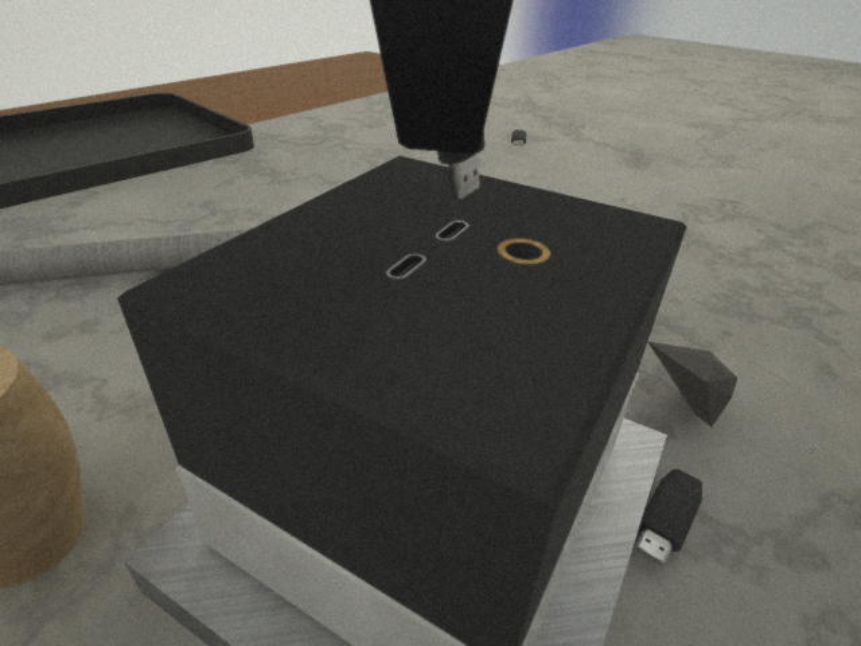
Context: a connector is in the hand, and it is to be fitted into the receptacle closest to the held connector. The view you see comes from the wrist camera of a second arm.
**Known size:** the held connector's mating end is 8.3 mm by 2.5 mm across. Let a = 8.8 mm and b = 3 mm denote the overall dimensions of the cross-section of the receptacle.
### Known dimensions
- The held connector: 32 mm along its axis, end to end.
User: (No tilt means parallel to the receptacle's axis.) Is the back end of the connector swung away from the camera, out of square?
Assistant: Yes
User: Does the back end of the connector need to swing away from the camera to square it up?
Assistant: No
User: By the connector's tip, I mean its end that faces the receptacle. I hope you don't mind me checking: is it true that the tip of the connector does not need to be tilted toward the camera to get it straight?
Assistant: Yes
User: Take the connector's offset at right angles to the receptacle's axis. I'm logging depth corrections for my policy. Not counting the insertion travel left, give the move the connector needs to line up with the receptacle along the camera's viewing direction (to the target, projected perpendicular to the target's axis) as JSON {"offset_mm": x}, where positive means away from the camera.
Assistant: {"offset_mm": 3.1}
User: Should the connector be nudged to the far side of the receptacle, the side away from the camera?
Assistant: Yes
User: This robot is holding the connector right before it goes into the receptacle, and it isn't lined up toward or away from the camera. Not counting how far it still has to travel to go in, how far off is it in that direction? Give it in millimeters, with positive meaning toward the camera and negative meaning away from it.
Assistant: +3.1 mm
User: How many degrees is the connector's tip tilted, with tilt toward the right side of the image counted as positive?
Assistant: 10°
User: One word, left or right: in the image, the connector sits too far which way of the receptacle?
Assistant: right
